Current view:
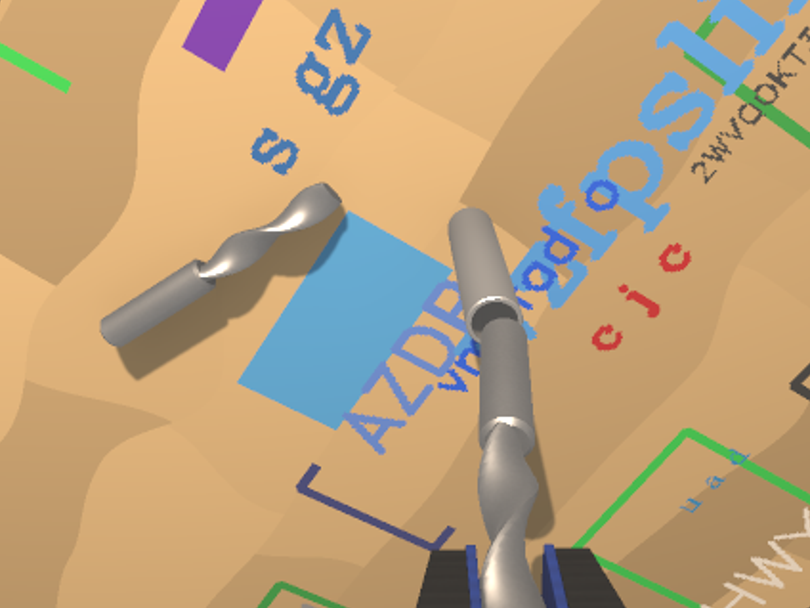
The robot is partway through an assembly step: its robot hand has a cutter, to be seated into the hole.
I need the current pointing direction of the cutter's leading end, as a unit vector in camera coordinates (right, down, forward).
[0.08, -0.44, 0.90]
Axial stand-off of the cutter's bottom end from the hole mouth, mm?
9 mm
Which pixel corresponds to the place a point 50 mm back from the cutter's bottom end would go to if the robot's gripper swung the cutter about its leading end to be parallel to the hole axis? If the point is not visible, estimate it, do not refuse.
x=543, y=479
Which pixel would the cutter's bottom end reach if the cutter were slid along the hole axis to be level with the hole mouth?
x=498, y=316
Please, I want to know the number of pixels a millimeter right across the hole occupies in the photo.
4.0
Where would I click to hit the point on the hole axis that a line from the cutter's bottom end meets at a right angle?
x=499, y=342
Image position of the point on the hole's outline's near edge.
x=489, y=302
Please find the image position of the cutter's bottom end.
x=503, y=335
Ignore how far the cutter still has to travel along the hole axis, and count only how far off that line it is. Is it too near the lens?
Yes
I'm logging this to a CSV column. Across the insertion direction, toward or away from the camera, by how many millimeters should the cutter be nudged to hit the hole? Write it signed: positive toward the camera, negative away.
-2
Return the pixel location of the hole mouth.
x=494, y=322
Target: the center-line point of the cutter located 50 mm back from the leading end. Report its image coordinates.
x=508, y=481
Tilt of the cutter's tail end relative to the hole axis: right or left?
left
